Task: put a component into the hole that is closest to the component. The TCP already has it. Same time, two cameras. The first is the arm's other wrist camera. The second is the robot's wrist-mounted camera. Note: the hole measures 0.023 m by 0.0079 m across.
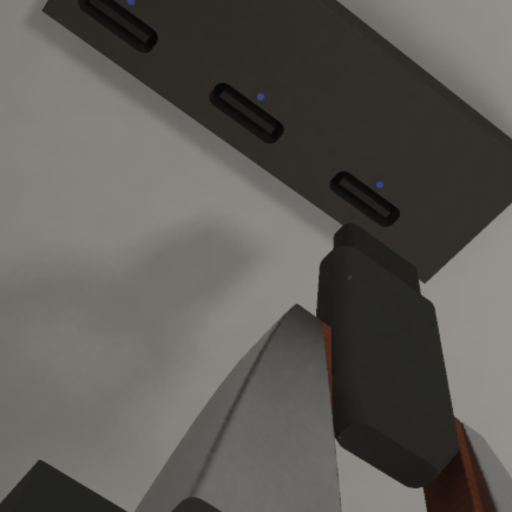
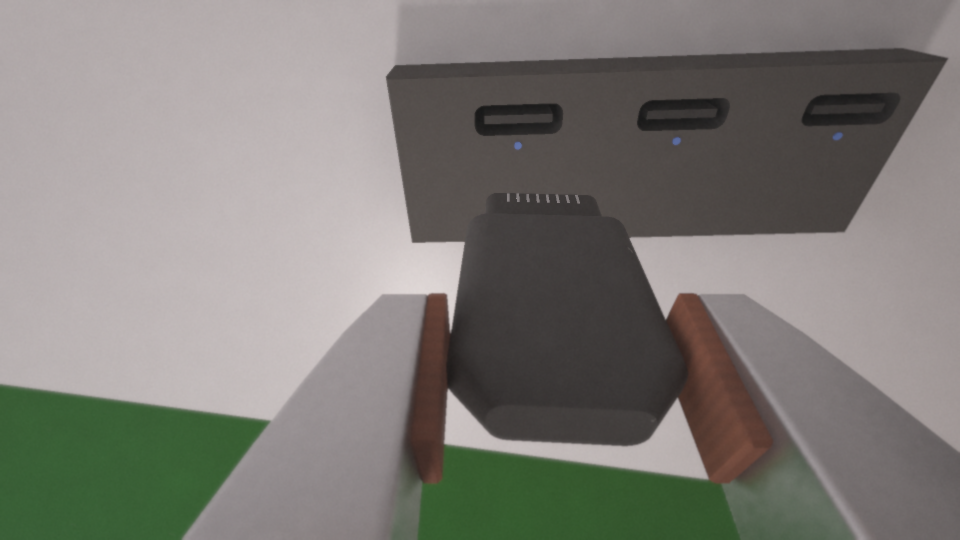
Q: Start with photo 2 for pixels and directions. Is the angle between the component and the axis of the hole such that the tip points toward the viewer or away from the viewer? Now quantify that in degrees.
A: away, 1 deg
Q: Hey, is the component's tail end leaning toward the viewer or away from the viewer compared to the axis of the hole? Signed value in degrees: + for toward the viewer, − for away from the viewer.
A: 1
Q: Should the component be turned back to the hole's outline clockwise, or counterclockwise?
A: counterclockwise
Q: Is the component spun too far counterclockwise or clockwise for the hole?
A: Clockwise
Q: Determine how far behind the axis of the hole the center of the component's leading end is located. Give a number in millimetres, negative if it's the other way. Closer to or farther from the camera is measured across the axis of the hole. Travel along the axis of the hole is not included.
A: 7
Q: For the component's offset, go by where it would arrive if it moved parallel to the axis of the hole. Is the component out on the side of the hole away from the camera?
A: Yes
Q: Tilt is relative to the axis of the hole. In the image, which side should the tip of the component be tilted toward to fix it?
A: Left
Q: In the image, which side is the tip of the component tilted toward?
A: Right
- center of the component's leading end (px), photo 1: (375,254)
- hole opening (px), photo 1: (364,199)
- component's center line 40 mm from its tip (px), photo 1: (385,407)
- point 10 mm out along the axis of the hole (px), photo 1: (364,218)
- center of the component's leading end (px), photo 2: (540,209)
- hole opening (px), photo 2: (518,120)
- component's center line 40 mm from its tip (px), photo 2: (560,362)
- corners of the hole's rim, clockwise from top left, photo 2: (473,105), (564,102), (561,133), (475,136)
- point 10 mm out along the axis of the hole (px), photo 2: (521,133)
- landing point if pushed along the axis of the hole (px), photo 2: (525,146)
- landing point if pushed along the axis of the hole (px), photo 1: (374,179)
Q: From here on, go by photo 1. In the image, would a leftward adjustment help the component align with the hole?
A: Yes
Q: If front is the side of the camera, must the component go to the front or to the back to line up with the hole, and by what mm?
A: To the back, 7 mm.
